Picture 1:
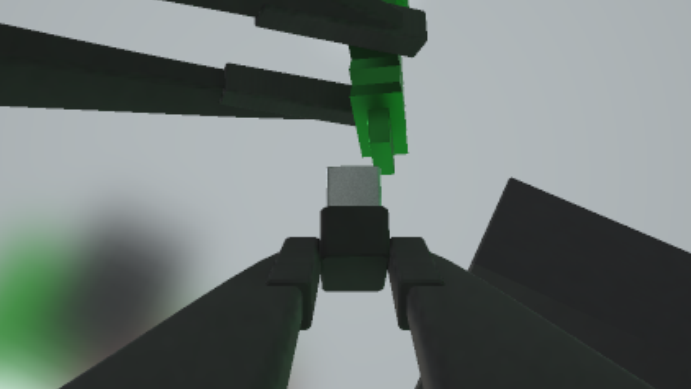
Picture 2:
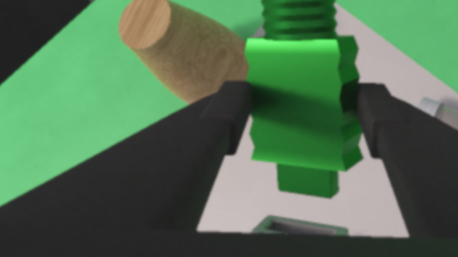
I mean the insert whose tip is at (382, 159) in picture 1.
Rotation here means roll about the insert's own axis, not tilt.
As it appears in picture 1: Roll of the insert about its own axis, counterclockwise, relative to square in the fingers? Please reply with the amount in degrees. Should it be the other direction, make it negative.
28
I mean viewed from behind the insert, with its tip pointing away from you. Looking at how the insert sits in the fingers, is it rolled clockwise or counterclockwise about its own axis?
Clockwise
